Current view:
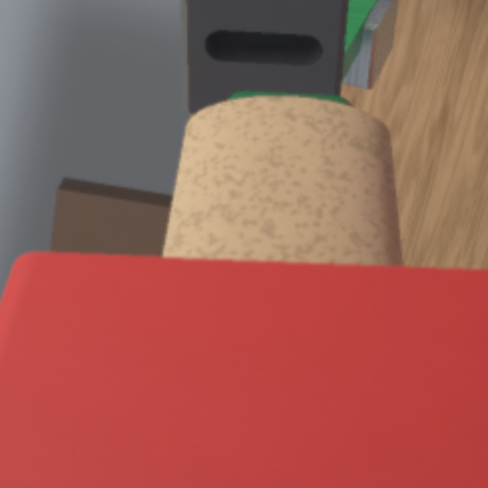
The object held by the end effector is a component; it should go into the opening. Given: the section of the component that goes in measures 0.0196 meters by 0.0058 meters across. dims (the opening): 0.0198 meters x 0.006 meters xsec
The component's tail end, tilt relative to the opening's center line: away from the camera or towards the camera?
away
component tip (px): (290, 107)
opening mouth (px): (263, 48)
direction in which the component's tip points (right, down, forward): [-0.02, -0.62, 0.79]
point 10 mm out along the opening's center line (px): (260, 78)
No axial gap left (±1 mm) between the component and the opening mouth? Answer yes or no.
no
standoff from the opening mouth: 1.87 cm
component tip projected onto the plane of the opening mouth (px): (293, 47)
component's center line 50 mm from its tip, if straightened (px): (277, 367)
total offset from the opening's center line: 0.50 cm
